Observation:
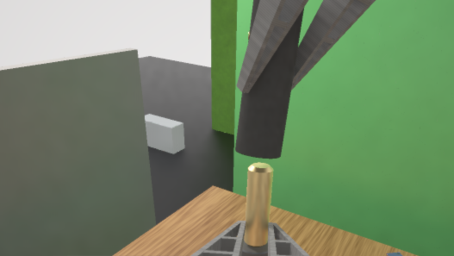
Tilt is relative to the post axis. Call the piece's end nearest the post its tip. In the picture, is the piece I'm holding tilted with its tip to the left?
Yes
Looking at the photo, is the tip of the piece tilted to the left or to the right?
To the left.
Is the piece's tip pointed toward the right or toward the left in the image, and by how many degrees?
Toward the left, 4°
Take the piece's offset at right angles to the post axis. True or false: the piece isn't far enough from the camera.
True
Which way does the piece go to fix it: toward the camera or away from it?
Away from the camera, 3.5 mm.
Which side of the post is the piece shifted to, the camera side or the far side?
The camera side, 3.5 mm.
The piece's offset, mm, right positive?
-1.7 mm
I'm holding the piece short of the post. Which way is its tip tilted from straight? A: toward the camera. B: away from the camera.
A
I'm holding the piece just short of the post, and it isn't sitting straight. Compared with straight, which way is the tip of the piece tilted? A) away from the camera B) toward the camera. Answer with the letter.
B
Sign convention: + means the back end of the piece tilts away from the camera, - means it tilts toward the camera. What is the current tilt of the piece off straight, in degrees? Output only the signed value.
+4
